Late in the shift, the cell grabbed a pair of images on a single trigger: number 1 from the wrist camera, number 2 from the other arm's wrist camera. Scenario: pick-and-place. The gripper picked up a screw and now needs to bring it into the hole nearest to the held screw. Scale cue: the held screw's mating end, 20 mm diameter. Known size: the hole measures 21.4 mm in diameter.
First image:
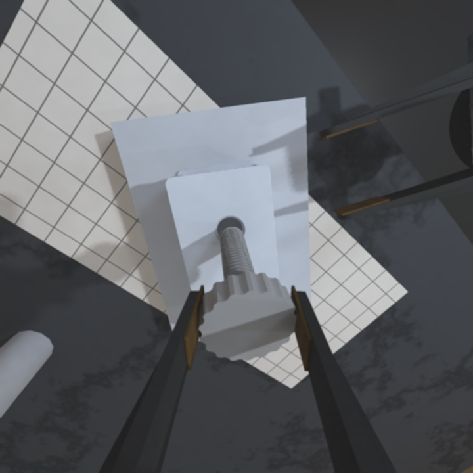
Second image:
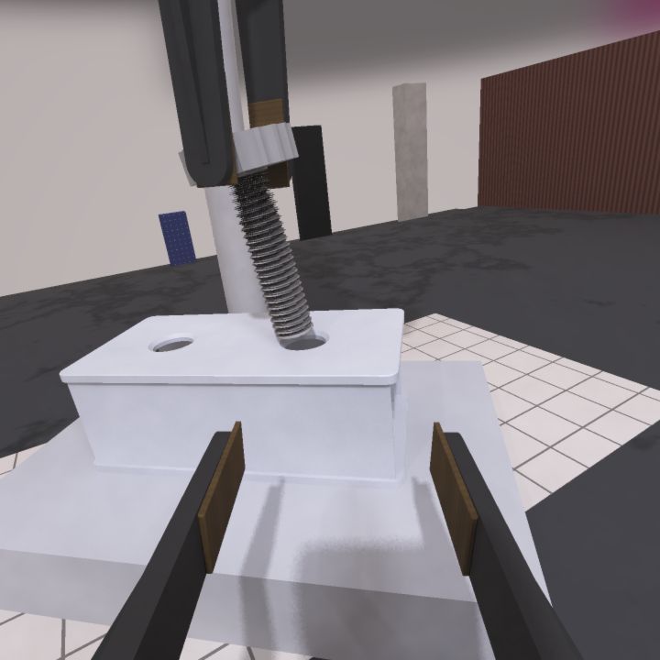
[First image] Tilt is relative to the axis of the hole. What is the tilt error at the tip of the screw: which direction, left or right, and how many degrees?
Left, 2°
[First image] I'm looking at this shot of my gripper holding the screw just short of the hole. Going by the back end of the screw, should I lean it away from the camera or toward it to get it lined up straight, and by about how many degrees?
Toward the camera, 8°
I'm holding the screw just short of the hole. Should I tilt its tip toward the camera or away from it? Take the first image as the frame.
Away from the camera.
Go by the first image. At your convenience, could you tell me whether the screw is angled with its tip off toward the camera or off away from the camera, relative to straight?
Toward
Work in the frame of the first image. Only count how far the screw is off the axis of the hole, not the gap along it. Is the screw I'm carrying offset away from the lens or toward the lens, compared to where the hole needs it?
It's offset away from the lens.
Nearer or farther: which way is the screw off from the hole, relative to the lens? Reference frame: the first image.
Farther
